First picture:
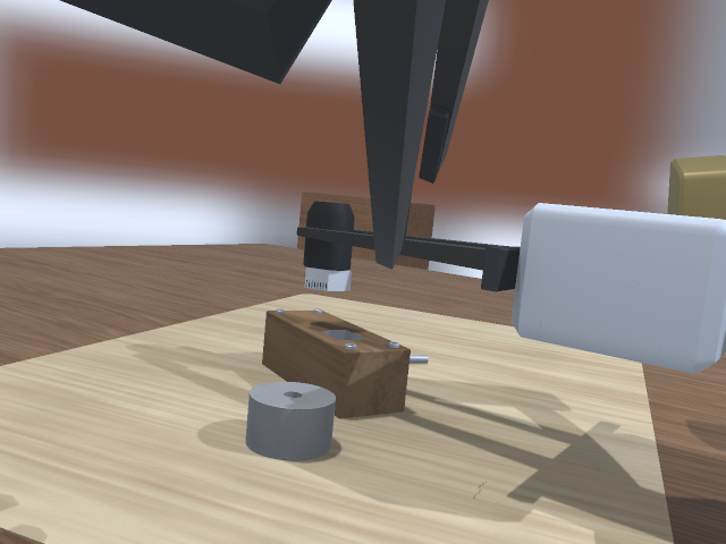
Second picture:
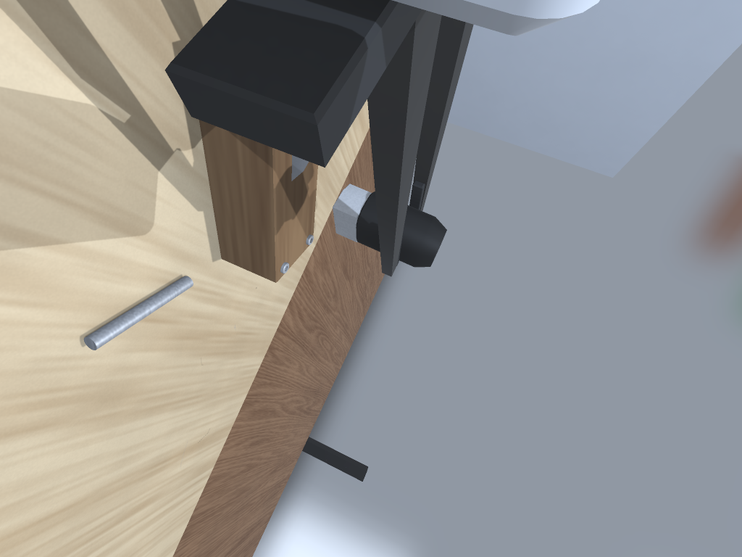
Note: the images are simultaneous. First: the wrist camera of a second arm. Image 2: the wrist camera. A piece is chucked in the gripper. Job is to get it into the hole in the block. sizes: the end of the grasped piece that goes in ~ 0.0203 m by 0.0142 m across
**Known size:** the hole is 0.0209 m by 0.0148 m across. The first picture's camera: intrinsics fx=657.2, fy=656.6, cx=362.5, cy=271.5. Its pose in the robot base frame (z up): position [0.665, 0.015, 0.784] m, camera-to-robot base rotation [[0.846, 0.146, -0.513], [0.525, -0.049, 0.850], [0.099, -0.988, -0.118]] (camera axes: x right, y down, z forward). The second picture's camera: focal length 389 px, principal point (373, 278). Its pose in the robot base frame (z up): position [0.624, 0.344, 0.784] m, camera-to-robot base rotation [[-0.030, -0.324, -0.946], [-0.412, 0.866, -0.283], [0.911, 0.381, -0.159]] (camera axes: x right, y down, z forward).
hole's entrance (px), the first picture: (342, 334)
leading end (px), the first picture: (325, 289)
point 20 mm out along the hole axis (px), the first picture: (346, 293)
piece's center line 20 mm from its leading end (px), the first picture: (328, 248)
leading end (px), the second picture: (342, 207)
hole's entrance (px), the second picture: (302, 148)
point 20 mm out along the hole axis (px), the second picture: (350, 166)
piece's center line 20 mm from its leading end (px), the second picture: (386, 226)
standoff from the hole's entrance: 18.4 mm
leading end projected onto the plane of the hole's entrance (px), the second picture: (302, 191)
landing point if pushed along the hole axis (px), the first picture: (321, 325)

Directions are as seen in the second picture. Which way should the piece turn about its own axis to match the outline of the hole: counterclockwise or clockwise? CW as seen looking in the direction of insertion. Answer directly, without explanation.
clockwise

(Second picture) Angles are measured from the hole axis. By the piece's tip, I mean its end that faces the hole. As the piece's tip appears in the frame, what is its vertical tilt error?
Tip tilted up

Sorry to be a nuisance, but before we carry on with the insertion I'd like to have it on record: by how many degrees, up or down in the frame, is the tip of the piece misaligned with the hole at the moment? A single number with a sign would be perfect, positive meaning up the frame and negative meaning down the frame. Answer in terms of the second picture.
+2°

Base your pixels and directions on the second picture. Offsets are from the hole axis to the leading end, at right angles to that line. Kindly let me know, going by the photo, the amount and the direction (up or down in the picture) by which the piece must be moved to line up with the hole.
Up, 15.6 mm

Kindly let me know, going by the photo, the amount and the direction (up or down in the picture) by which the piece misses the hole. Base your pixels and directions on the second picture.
Down, 15.6 mm

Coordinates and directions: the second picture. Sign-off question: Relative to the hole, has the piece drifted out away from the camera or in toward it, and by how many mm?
Out away from the camera, 12.1 mm

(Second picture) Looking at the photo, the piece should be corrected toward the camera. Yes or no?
Yes
